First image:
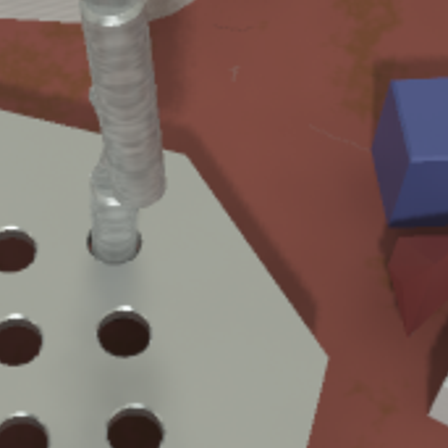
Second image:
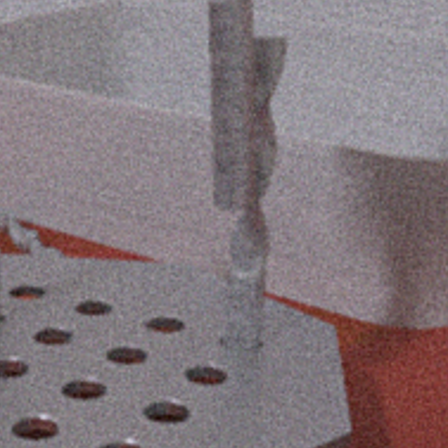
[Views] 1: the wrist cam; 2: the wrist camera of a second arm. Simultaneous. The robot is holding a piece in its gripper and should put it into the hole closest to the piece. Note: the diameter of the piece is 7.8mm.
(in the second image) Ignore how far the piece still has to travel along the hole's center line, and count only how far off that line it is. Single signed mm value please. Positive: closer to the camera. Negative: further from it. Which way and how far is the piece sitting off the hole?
-2.1
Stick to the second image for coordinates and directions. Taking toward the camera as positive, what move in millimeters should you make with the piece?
2.1 mm
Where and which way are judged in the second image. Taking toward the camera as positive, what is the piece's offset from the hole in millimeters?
-2.1 mm
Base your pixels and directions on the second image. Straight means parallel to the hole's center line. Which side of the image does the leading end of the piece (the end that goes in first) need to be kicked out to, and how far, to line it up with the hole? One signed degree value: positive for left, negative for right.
5.3°
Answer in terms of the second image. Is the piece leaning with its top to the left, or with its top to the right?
Top to the left
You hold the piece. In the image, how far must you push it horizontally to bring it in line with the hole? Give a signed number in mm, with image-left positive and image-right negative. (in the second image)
+3.1 mm
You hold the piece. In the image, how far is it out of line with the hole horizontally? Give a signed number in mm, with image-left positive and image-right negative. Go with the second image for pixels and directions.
-3.1 mm
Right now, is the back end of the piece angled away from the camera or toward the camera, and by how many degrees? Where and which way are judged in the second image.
Away from the camera, 3.0 degrees
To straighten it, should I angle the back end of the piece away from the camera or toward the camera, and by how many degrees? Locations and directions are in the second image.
Toward the camera, 3.0 degrees
